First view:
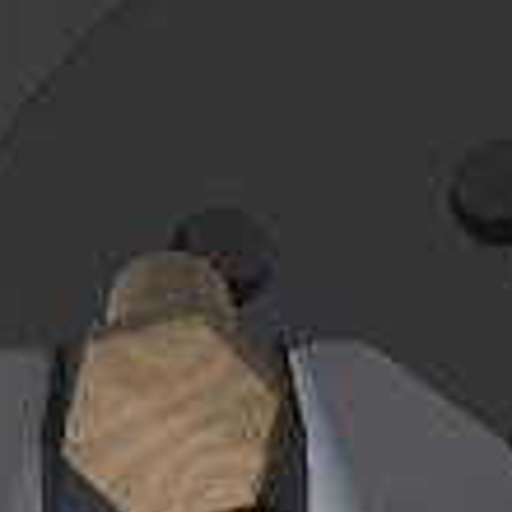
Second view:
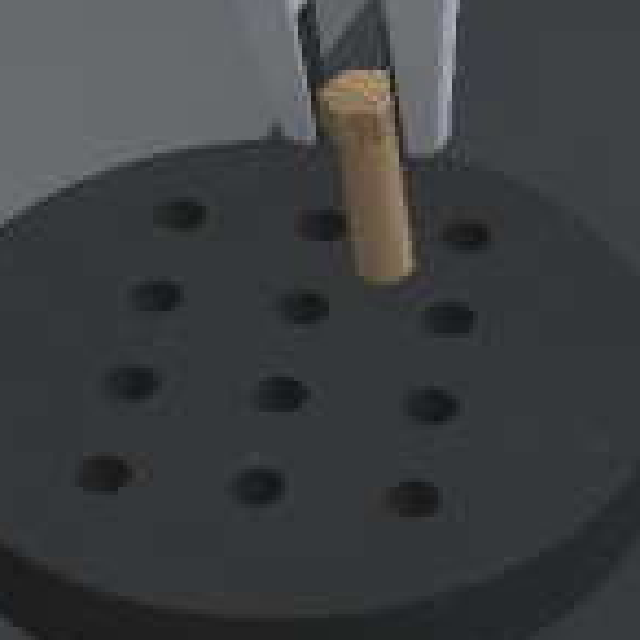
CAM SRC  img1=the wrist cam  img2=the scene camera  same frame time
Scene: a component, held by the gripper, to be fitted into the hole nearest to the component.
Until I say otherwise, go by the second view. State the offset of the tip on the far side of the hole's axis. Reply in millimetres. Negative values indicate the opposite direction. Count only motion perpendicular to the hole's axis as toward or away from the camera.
-6.6
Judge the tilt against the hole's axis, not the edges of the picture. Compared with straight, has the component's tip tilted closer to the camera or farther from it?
Closer to the camera.
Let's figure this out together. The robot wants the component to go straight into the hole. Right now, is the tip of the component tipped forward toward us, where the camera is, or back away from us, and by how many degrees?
Forward toward us, 3 degrees.
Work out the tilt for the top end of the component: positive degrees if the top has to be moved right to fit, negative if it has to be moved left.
+6°
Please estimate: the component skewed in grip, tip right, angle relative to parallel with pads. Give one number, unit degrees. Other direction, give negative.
0
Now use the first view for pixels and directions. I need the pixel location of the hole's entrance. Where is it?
[220, 259]
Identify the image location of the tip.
[170, 307]
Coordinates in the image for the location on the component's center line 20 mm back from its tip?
[171, 360]
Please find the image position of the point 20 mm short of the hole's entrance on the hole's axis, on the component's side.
[204, 293]
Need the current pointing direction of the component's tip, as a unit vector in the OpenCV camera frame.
[0.01, -0.23, 0.97]
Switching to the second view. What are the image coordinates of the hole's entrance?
[412, 499]
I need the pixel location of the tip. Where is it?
[387, 272]
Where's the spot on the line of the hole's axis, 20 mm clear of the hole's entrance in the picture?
[410, 424]
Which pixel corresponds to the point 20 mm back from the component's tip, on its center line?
[373, 183]
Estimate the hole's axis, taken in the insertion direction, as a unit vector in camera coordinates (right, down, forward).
[-0.02, 0.65, 0.76]
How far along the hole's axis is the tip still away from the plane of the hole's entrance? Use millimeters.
63.4 mm
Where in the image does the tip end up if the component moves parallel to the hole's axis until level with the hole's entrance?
[394, 520]
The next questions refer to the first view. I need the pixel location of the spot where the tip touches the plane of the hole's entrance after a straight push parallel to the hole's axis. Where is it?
[229, 194]
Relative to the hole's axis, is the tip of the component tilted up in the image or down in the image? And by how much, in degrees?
0°
